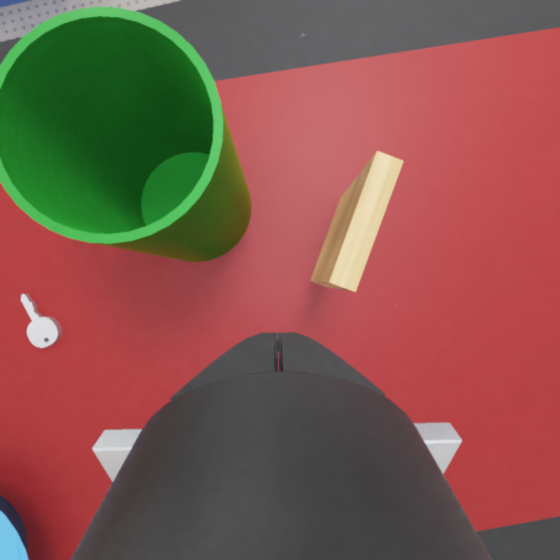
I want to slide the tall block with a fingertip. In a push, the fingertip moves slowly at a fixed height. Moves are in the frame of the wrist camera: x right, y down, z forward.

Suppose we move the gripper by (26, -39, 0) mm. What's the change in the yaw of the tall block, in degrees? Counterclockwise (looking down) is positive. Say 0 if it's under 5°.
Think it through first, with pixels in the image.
The push goes from (277, 345) to (326, 273).
In the image, it goes mostly up.
The center of mass is at (346, 234). Projected to the push's height, it's at (358, 226).
The push's line passes through the center of mass.
Pushing up, through the center of mass, slides it with almost no turn.
Answer: 0
